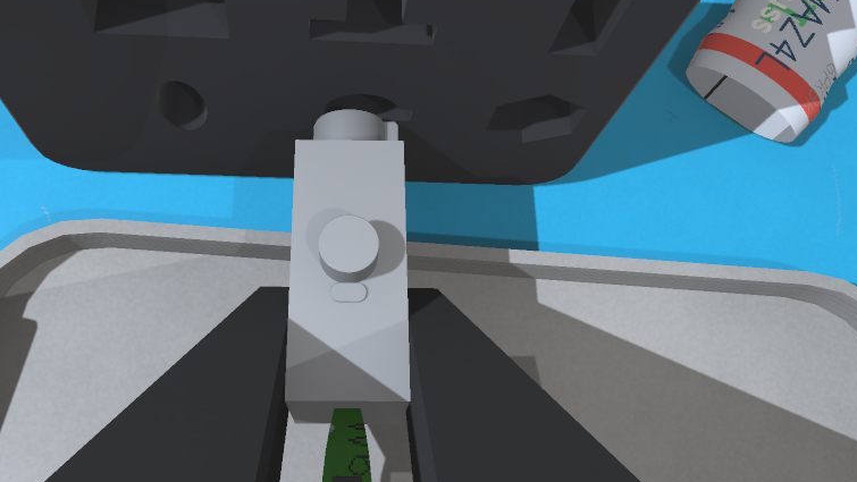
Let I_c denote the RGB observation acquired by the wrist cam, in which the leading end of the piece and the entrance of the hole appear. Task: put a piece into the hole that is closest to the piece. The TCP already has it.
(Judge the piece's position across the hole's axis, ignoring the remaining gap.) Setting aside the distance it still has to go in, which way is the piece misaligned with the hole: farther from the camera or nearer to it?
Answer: Farther
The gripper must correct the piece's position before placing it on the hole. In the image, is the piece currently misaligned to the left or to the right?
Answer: To the left
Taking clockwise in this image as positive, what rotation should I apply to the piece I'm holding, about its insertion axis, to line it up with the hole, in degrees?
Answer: +3°
